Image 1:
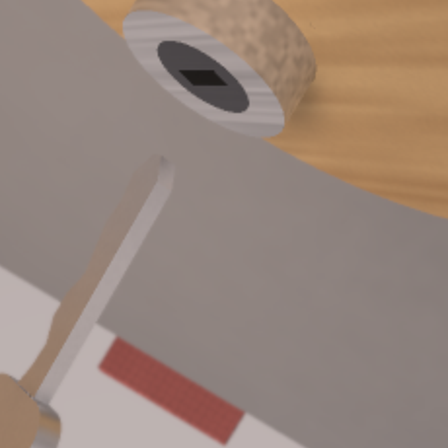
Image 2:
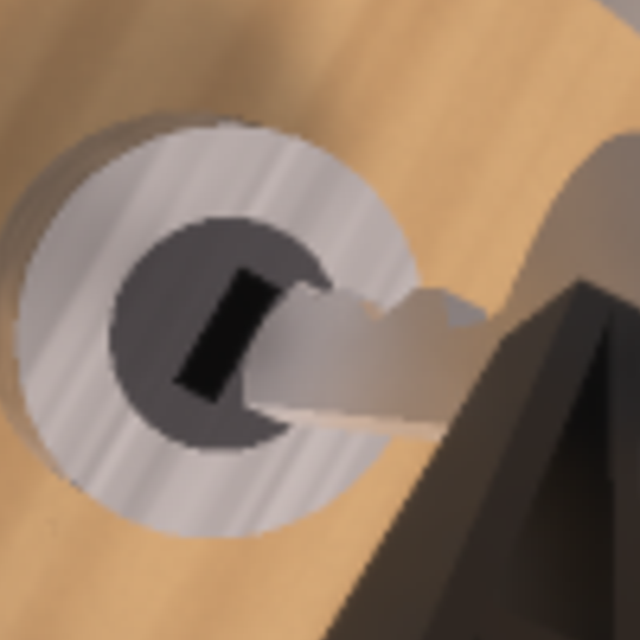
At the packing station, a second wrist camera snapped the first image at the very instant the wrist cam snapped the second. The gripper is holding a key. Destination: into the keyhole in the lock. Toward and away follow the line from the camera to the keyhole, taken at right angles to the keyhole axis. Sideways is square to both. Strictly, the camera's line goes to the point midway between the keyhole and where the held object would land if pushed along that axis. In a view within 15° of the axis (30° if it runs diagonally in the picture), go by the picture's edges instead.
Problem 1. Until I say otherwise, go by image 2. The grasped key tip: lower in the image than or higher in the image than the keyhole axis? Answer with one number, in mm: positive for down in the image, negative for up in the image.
-0.3

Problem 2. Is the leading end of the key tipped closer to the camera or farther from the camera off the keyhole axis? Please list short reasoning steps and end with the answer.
If it were straight, the key would be seen about 22° from end-on
It's seen about 18° from end-on
Its tail end leans 22 - 18 = 4° closer to the camera, so its leading end points farther from the camera
Final answer: farther

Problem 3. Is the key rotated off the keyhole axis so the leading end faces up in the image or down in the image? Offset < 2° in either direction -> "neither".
down

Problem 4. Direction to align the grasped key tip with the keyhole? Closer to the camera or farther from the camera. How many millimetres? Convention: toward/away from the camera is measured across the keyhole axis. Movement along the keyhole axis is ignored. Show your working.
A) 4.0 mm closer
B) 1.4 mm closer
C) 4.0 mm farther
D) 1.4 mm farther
Image 2: leading end at (273, 350), keyhole at (227, 335)
Image 1: leading end at (164, 159), keyhole at (203, 77)
Let g be the gap along the axis, d the offset away from image 2's camera, and s the offset downward in image 2
s ≈ -0.3 mm
In image 2 it looks 2.4 mm out along the axis: 0.36 g + 0.93 d = 2.4
In image 1 it looks 10.0 mm out along the axis: 0.94 g - 0.15 d - 0.31 s = 10.0
Solving: g = 10.3 mm, d = -1.4 mm
Final answer: D

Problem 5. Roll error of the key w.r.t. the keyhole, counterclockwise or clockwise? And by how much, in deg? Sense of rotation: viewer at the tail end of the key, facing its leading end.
3° counterclockwise

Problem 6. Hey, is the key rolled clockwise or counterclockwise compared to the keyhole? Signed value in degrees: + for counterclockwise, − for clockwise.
3
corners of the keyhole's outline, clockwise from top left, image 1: (178, 70), (213, 69), (228, 85), (193, 85)
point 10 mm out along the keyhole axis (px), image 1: (159, 150)
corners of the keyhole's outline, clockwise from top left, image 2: (240, 264), (281, 288), (214, 405), (172, 382)
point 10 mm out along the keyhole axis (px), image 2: (291, 366)
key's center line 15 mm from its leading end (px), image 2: (374, 356)
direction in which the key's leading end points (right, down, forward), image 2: [-0.53, -0.08, 0.85]
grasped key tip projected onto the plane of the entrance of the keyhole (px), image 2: (207, 318)
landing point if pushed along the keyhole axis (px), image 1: (209, 85)
